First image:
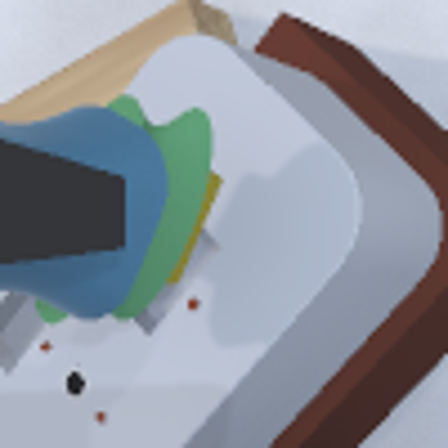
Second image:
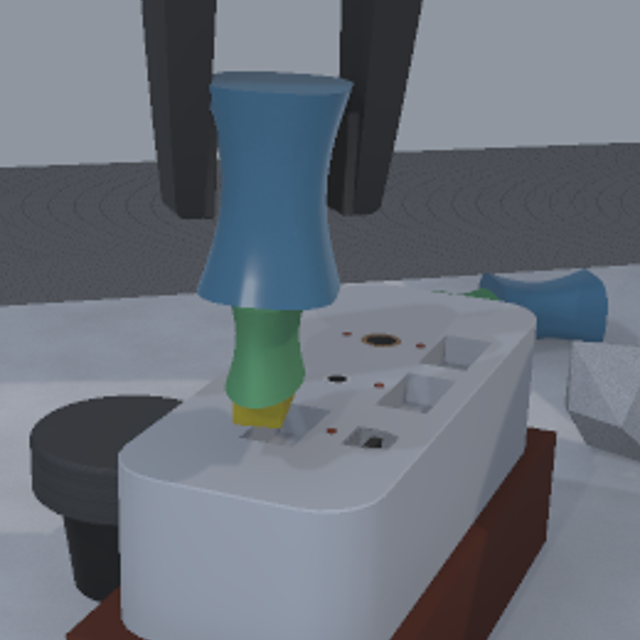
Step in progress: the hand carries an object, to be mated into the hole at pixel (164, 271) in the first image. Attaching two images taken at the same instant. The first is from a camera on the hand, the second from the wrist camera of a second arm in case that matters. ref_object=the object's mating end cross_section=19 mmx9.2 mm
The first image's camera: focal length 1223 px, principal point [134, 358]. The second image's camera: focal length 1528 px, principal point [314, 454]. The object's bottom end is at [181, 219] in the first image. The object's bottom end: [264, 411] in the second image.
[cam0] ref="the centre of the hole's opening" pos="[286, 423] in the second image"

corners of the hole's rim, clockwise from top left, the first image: [181, 203], [221, 247], [148, 337], [111, 293]
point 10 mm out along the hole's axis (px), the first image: [130, 267]
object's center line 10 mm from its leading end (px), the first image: [144, 216]
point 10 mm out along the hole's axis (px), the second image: [287, 375]
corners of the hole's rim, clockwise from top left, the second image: [239, 437], [281, 401], [331, 410], [291, 447]
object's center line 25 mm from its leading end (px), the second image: [270, 281]
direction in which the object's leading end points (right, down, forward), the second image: [-0.05, 0.94, 0.35]
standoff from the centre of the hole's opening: 0.7 cm
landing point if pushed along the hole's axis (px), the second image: [263, 443]
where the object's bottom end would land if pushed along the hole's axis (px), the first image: [203, 222]
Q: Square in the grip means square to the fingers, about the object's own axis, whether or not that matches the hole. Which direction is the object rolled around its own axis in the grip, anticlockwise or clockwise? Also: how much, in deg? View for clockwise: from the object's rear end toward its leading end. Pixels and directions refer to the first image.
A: 28° clockwise
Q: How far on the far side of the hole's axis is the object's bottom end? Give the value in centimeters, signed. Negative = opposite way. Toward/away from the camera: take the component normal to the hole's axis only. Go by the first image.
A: -0.7
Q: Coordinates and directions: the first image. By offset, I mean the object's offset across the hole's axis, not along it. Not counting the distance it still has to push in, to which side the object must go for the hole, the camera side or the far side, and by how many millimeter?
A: To the far side, 7 mm.
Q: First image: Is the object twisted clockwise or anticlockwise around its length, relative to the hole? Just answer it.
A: anticlockwise
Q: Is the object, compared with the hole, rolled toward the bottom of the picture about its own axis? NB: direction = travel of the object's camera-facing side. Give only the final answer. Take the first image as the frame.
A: no
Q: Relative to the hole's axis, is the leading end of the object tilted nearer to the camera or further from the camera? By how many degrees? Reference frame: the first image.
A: 2° nearer
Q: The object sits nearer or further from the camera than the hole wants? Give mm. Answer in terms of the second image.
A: Nearer, 10 mm.
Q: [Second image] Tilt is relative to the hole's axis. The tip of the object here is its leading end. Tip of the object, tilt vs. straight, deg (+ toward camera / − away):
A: 3°
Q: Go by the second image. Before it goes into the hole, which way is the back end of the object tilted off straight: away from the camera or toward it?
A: The back end is tilted 3° away from the camera.
